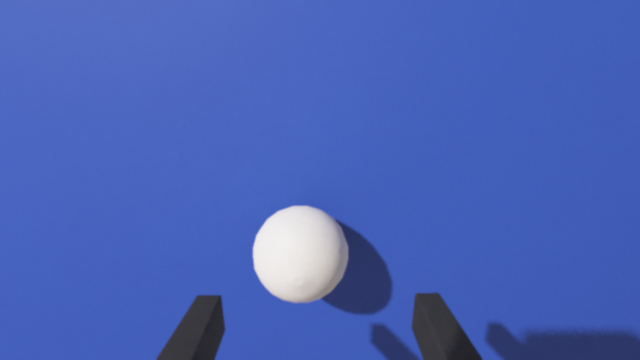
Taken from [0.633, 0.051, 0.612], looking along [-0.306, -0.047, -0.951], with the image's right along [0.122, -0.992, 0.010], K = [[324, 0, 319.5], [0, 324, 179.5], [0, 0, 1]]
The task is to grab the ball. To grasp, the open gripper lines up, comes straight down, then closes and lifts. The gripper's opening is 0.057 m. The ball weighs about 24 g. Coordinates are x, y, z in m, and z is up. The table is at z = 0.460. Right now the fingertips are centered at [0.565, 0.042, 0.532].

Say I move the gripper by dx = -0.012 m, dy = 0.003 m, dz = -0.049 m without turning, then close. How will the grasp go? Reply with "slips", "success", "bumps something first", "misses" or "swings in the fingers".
success

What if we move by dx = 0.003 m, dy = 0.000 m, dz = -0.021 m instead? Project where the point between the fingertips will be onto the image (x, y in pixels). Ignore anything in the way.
[319, 265]

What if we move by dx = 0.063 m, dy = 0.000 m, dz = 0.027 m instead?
[365, 110]
